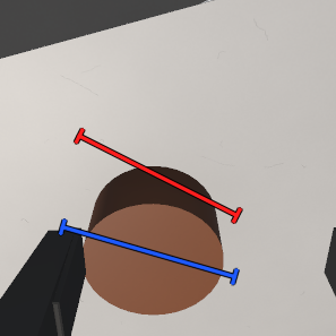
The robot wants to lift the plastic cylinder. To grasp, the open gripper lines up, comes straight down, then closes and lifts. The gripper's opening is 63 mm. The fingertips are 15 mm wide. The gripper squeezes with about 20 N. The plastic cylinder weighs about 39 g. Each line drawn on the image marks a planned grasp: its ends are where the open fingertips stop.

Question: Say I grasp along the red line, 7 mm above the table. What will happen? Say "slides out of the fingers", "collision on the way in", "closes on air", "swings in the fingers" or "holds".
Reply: slides out of the fingers
